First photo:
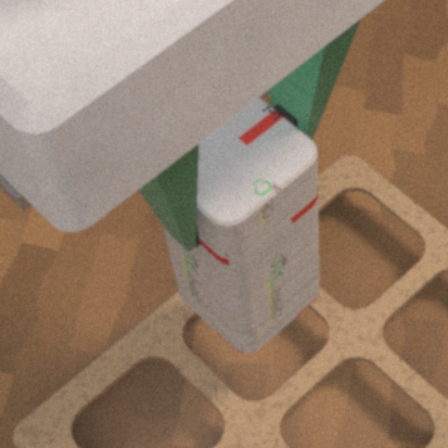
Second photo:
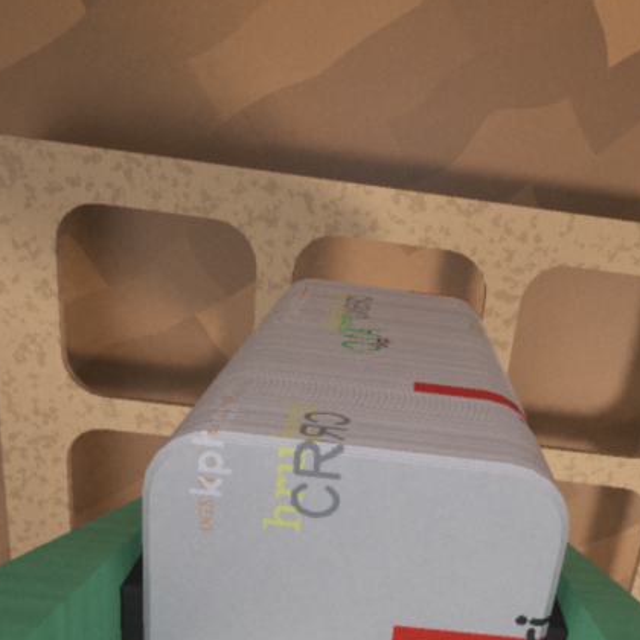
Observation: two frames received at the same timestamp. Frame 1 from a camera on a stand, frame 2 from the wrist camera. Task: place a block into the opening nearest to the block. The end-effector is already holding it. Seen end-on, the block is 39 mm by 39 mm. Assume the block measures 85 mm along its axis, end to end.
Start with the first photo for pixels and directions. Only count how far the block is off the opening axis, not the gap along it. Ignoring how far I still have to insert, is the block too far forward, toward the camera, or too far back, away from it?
It's too far forward.
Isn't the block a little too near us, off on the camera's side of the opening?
Yes
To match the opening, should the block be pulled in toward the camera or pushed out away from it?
Pushed out
